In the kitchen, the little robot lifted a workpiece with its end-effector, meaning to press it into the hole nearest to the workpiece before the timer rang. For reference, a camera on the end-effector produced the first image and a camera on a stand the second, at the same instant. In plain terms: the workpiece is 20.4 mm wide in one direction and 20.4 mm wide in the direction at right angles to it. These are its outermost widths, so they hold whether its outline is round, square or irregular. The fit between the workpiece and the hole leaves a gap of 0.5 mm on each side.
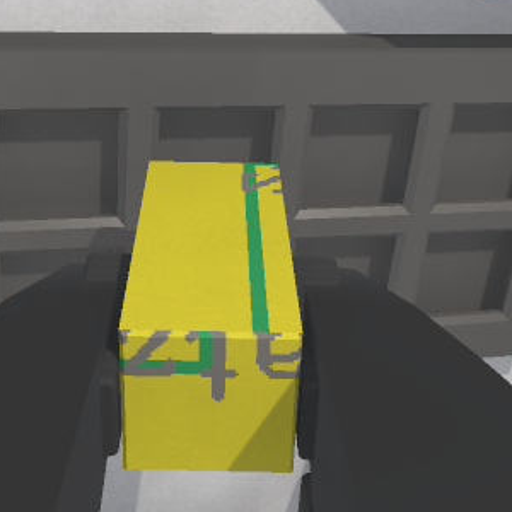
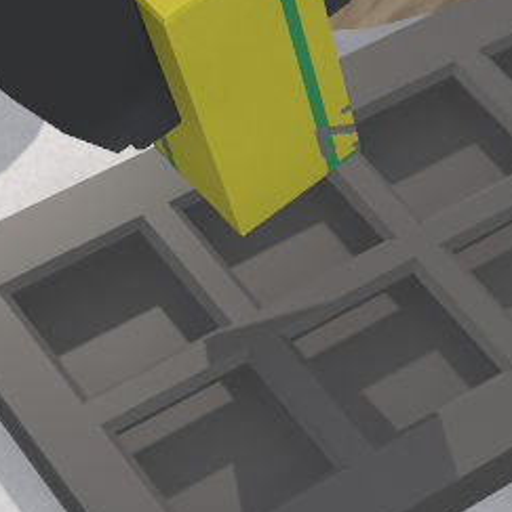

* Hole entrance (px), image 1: (215, 166)
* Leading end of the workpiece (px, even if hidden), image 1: (212, 217)
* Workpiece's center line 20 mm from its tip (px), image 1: (211, 288)
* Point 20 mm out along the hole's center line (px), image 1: (239, 225)
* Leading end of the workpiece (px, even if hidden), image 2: (258, 150)
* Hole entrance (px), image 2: (282, 220)
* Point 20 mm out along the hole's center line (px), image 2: (280, 124)
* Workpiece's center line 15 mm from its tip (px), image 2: (234, 81)
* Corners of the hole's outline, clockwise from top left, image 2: (180, 204), (301, 144), (384, 236), (261, 300)
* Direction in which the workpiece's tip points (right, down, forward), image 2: [0.12, 0.44, 0.89]
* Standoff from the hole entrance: 1.71 cm
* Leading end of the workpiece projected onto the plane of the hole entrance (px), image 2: (260, 231)
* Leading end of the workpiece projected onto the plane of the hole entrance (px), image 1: (195, 167)
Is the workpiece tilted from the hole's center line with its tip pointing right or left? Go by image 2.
Right
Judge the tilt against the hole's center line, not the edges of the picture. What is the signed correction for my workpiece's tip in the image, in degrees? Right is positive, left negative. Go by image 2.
-10.4°
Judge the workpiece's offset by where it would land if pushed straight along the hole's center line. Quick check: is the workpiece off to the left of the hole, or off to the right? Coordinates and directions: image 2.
It's off to the left.
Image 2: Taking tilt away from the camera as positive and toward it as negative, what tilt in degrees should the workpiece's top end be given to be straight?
+5.1°
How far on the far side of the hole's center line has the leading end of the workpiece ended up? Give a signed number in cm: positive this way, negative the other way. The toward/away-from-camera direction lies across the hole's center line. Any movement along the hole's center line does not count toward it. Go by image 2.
-0.21
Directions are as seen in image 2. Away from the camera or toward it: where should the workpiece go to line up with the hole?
Away from it
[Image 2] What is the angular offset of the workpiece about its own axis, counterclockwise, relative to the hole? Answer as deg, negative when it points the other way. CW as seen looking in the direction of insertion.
3.0
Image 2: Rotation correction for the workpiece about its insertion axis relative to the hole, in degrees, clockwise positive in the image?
+3.0
